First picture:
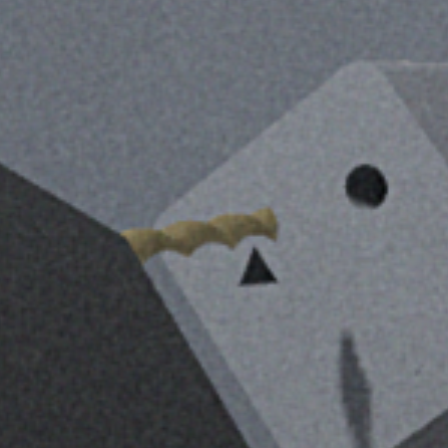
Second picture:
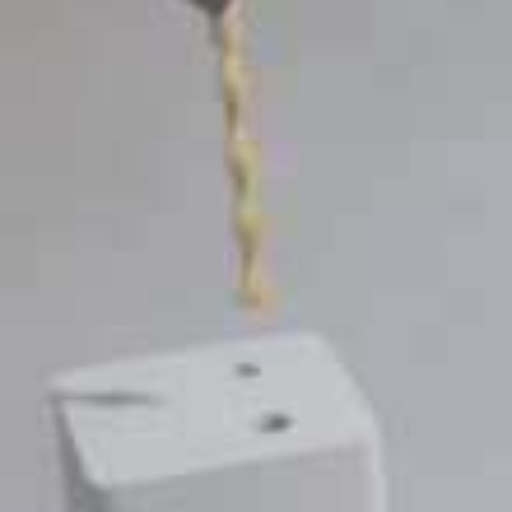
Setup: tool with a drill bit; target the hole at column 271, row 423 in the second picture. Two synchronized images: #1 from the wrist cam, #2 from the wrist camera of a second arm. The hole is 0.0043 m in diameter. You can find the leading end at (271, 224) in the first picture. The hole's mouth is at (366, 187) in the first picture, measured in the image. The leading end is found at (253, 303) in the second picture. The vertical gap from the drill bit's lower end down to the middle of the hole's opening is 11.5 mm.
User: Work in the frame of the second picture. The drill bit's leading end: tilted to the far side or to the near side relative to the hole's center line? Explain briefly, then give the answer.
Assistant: If it were straight, the drill bit would be seen about 67° from end-on
It's seen about 69° from end-on
Its rear end leans 69 - 67 = 2° to the far side, so its leading end points to the near side
So: Near side
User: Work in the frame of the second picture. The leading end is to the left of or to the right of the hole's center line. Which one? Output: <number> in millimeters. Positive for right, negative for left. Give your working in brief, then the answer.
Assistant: Leading end at (253, 303), hole at (271, 423)
Gap along the axis ≈ 11.5 mm
Pushed straight in, it lands at (262, 403)
Its miss has a component of 7.2 px left
Scale that way ≈ 9.48 px/mm
Offset = 7.2 / 9.48 = 0.8 mm
So: -0.8
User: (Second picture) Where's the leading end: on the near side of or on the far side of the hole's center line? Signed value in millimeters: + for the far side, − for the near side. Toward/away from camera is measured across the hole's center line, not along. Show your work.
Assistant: The second picture: leading end at (253, 303), hole at (271, 423)
The first picture: leading end at (271, 224), hole at (366, 187)
Let g be the gap along the axis, d the offset away from the second picture's camera, and s the offset to the right in the second picture
s ≈ -0.8 mm
In the second picture it looks 12.7 mm out along the axis: 0.9 g + 0.43 d = 12.7
In the first picture it looks 8.8 mm out along the axis: 0.39 g + 0.87 d + 0.31 s = 8.8
Solving: g = 11.6 mm, d = 5.2 mm
So: 5.2
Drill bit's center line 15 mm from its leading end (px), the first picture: (188, 238)
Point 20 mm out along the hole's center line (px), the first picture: (273, 196)
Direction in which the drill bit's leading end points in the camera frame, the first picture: [0.56, 0.09, 0.82]
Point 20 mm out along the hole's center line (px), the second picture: (255, 247)
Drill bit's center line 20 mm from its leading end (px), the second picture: (234, 124)
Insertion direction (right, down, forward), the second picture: [0.06, 0.94, 0.33]
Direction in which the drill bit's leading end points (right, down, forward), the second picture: [0.08, 0.95, 0.29]
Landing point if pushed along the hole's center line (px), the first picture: (323, 218)
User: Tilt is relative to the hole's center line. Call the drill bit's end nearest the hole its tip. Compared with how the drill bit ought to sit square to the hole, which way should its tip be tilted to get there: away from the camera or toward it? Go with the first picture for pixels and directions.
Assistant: Away from the camera
